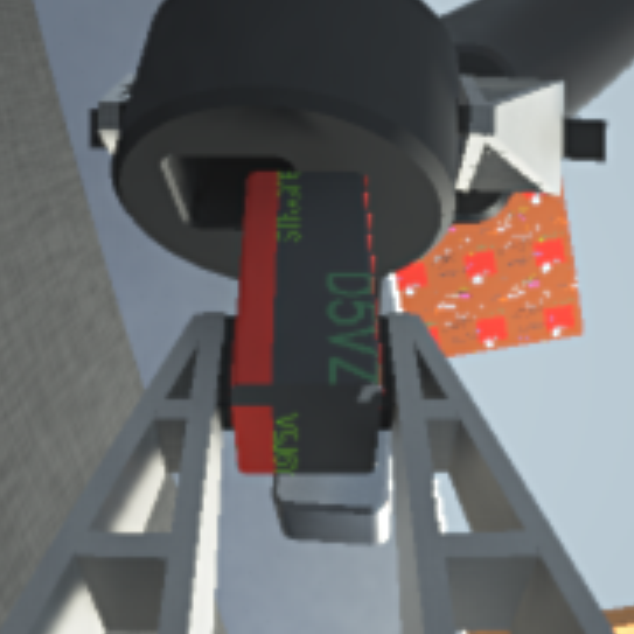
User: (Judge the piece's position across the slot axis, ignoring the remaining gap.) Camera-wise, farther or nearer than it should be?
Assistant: Nearer
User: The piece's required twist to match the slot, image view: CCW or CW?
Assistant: CCW
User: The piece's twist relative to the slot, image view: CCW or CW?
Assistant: CW
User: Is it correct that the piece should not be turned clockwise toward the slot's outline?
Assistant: Yes
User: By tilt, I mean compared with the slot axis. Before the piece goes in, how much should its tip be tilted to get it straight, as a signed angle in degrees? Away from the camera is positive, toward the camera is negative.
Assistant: -20.1°
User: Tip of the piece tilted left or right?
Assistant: Left
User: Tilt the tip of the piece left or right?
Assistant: Right
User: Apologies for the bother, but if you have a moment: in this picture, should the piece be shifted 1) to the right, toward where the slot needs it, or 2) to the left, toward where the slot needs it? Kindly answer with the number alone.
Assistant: 2
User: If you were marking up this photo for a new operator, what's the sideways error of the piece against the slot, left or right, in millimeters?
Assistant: Right, 10.1 mm
